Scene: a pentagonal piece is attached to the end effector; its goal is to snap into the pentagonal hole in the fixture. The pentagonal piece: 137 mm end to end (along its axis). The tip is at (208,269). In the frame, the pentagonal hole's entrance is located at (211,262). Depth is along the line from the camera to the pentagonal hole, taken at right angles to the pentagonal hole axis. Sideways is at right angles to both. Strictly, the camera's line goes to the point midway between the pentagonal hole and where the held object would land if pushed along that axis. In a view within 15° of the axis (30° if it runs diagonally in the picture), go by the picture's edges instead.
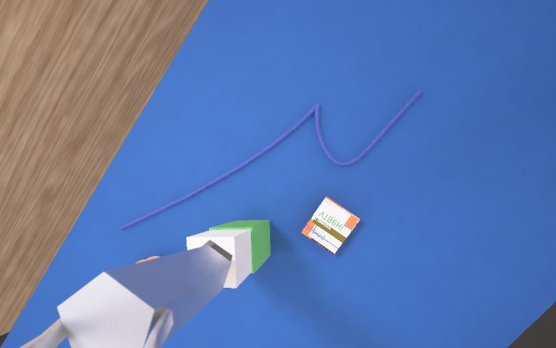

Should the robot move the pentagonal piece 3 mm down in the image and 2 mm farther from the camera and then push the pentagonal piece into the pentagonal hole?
Not yet. That move goes the wrong way. Tilt the pentagonal piece's tail end 6° farther from the camera, pivoting on its tip. Move the pentagonal piece 3 mm up in the image and 2 mm farther from the camera. Then guide it straight in.
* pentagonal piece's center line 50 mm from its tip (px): (186,281)
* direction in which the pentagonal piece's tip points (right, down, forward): [0.09, -0.08, 0.99]
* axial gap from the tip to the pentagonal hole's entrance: 17 mm
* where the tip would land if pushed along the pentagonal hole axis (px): (215,265)
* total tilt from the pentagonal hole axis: 6°
